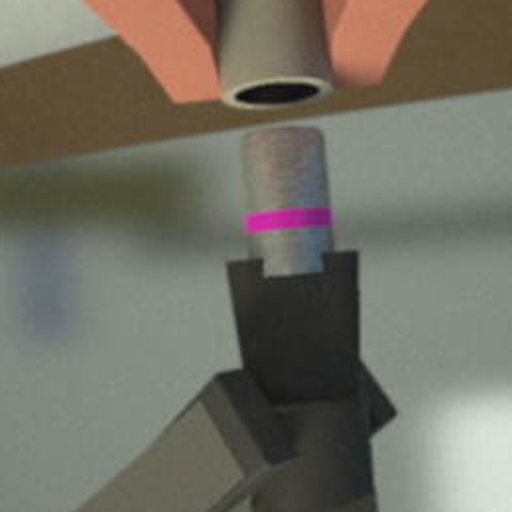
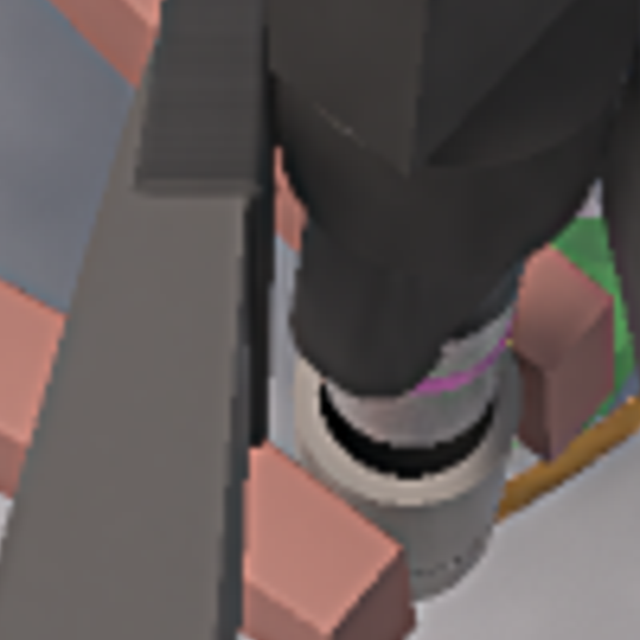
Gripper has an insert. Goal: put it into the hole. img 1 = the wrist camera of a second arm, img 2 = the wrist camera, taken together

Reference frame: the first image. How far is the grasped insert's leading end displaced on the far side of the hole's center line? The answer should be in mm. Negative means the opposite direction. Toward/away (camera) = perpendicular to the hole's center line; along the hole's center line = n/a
0.0
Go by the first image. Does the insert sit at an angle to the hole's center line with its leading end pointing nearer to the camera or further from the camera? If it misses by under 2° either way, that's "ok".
ok
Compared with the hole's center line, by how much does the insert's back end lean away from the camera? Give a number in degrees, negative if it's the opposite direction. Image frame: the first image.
1
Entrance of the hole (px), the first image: [277, 94]
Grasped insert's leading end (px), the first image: [281, 134]
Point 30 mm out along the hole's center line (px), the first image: [293, 265]
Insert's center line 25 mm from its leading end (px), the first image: [294, 279]
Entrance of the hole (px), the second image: [407, 392]
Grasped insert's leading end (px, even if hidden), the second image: [410, 361]
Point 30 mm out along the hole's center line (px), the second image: [421, 255]
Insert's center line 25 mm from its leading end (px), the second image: [424, 244]
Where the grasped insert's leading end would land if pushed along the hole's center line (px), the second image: [407, 391]
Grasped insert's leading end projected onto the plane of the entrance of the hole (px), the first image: [277, 94]
